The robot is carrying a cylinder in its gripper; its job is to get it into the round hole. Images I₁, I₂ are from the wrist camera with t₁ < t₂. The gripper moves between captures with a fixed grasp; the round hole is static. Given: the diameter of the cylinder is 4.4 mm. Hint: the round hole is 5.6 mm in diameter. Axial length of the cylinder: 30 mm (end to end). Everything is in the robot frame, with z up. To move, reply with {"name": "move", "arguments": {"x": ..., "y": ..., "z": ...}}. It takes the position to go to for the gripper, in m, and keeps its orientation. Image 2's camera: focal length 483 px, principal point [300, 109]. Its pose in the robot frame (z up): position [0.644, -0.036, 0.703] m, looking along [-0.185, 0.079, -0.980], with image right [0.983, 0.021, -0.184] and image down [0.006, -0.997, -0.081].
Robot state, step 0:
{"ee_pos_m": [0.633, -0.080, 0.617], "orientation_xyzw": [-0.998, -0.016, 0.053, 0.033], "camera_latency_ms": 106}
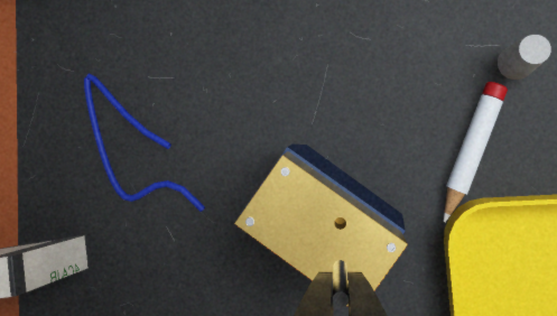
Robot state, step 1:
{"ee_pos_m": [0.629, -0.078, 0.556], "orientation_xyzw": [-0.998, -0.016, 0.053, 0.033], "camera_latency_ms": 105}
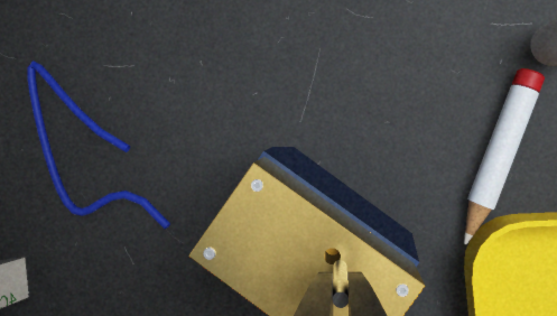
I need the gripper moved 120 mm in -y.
{"name": "move", "arguments": {"x": 0.629, "y": -0.198, "z": 0.556}}
